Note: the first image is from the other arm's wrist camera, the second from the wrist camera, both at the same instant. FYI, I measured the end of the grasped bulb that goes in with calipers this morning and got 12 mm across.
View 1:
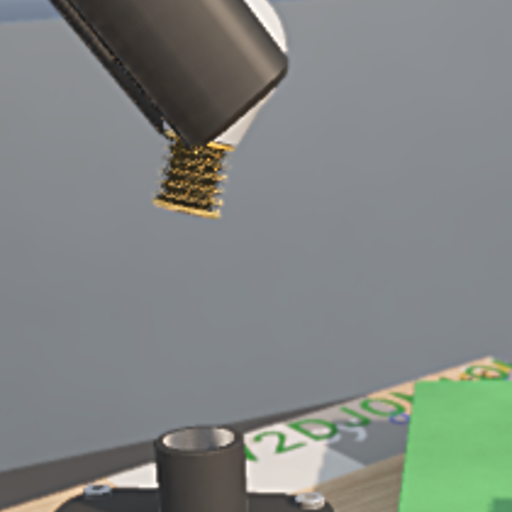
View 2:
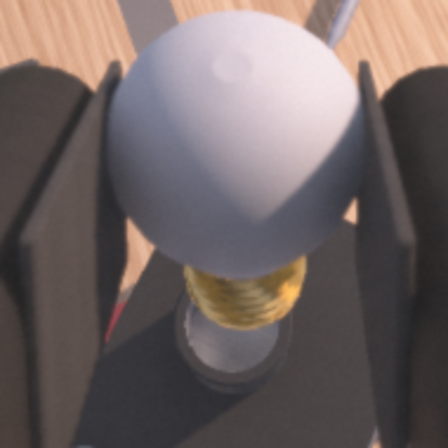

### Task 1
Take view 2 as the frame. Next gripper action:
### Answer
Tilt the grasped bulb's back end 16° down in the image, pivoting on its leading end. Move the grasped bulb 2 mm left. Then guide it straight in.
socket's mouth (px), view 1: (199, 438)
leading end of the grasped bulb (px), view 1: (185, 211)
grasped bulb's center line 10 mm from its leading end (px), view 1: (198, 149)
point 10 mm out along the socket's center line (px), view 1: (195, 383)
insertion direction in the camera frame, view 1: [0.04, 0.95, 0.32]
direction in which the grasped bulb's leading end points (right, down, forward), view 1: [-0.23, 0.94, 0.24]
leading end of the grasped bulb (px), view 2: (245, 275)
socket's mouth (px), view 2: (232, 322)
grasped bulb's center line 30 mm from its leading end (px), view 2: (235, 110)
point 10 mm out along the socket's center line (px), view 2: (230, 312)
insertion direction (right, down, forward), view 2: [-0.01, 0.41, 0.91]
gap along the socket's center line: 40 mm
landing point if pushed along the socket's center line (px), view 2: (250, 323)
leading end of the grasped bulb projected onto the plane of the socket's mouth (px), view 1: (200, 442)
